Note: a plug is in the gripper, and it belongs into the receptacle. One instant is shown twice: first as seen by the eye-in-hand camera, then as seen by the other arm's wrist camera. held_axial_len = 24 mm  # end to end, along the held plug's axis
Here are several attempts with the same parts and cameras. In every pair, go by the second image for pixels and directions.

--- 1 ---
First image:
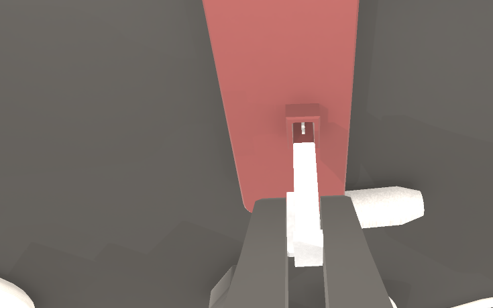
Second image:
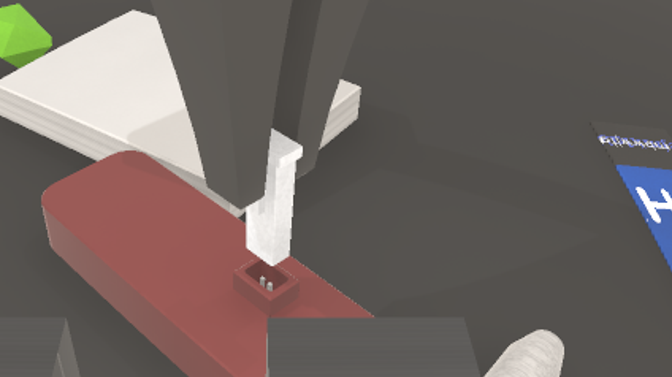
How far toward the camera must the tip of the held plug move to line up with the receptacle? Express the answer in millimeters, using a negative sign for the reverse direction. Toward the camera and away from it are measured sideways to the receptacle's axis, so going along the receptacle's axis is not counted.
0
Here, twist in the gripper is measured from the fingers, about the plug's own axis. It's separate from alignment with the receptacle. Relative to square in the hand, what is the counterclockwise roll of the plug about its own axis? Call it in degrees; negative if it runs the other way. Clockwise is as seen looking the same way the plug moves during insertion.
0
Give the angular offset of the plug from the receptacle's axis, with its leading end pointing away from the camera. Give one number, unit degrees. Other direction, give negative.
0
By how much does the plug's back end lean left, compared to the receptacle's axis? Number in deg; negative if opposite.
0
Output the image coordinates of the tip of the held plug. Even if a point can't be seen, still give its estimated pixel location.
(267, 252)
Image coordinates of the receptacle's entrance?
(266, 275)
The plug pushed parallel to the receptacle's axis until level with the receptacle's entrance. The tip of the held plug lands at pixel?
(266, 275)

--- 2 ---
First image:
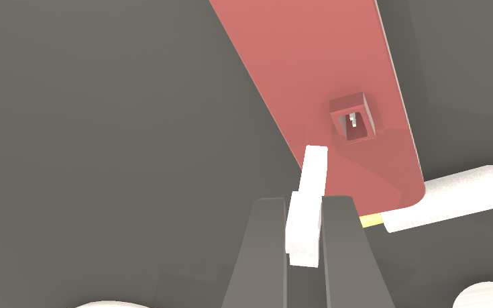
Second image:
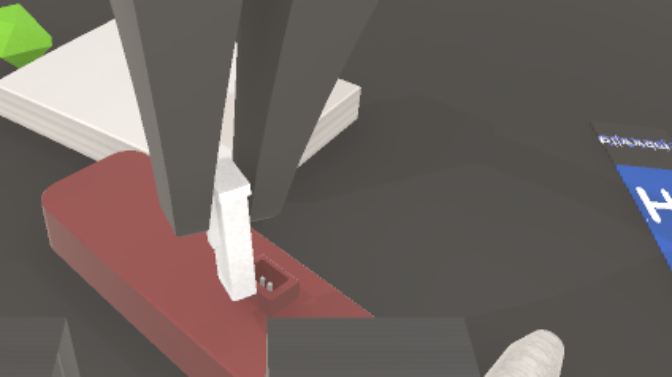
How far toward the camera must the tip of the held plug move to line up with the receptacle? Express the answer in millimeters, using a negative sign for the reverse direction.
-8
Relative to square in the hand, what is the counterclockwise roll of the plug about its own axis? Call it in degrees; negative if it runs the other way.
0
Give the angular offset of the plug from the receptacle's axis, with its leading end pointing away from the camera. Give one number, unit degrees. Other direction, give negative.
0
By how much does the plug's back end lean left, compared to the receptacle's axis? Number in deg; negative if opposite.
5
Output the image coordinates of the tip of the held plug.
(237, 285)
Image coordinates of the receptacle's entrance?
(266, 275)
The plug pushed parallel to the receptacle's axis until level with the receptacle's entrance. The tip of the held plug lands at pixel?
(237, 304)

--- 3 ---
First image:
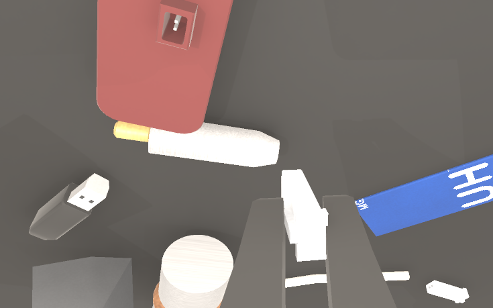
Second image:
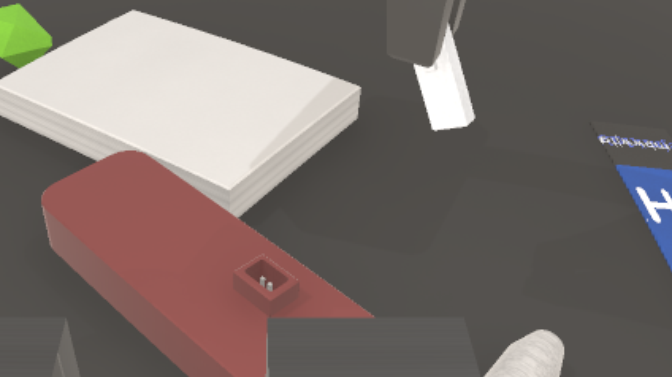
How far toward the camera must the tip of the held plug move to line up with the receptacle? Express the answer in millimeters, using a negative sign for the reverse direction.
18
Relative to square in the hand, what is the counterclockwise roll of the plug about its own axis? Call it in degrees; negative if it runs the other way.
-4
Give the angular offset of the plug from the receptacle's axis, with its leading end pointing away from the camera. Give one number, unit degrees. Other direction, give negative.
-18
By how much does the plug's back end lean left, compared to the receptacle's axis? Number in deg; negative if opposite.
24
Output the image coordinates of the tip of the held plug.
(454, 125)
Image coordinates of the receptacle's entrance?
(266, 275)
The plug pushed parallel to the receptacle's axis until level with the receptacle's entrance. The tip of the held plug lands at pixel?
(428, 237)

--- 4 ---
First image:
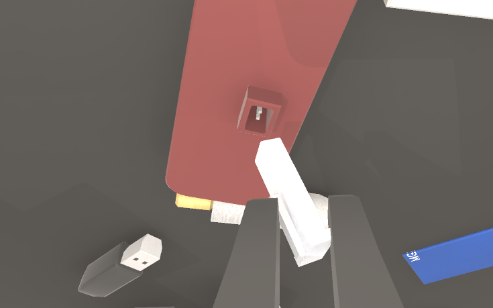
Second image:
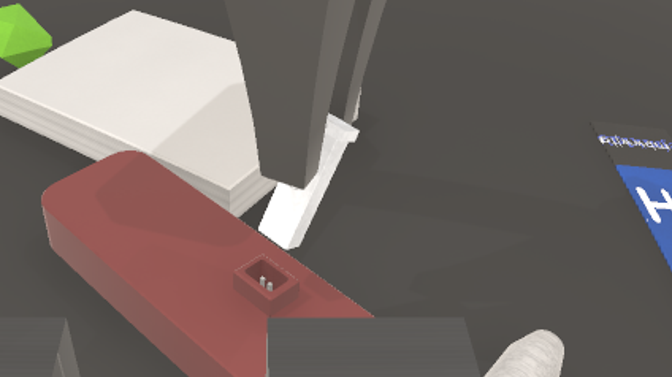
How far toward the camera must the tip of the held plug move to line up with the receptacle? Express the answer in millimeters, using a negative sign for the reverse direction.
1
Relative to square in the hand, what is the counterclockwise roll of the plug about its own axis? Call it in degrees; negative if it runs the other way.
-17
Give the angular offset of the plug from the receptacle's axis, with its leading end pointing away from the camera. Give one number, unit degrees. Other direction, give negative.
-17
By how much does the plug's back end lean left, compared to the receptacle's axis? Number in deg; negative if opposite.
-19
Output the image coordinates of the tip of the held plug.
(278, 238)
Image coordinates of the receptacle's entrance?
(266, 275)
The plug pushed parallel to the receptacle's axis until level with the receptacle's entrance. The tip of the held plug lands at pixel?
(276, 270)

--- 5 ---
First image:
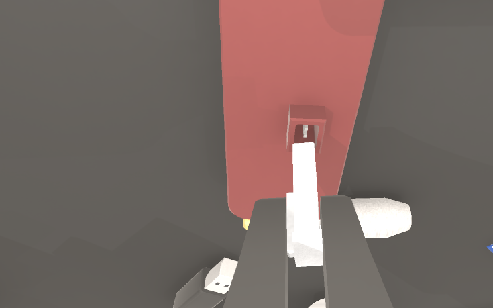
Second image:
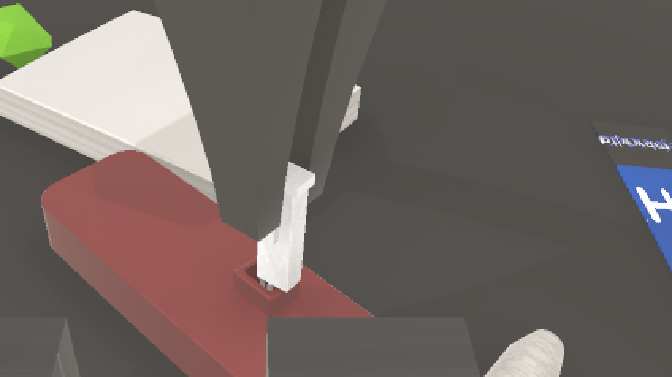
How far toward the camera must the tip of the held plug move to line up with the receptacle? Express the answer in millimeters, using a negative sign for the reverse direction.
-2
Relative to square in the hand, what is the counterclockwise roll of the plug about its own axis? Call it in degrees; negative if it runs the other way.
2
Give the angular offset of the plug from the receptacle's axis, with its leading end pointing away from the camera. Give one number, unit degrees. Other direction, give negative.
0
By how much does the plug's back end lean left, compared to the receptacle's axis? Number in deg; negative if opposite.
0
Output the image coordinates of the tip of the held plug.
(278, 278)
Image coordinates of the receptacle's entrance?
(266, 275)
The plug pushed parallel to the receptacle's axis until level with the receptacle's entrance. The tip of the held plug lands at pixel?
(278, 284)
